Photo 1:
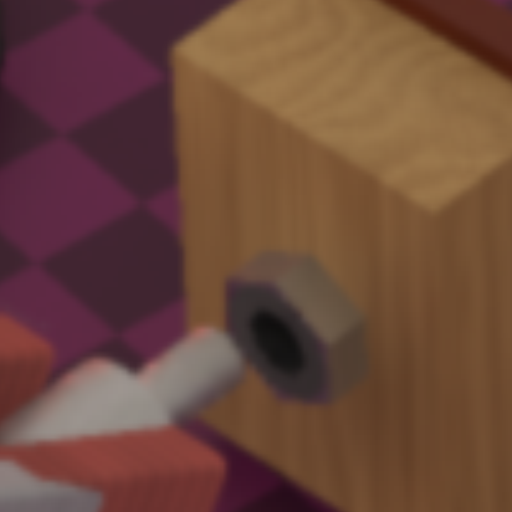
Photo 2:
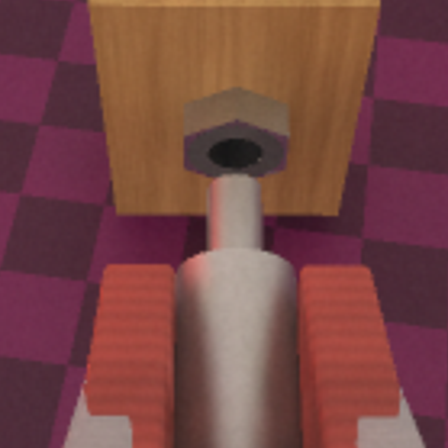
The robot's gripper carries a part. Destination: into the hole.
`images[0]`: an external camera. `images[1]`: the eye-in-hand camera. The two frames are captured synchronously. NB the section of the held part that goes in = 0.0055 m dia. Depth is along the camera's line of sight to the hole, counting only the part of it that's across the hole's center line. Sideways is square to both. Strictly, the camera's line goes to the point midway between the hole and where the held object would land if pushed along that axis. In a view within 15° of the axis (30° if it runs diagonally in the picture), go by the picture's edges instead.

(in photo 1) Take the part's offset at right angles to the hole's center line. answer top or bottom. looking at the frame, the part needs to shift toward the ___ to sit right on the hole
bottom
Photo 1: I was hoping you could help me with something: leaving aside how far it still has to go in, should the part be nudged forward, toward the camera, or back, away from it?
back
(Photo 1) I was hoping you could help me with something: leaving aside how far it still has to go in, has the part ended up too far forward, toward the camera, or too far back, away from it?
forward
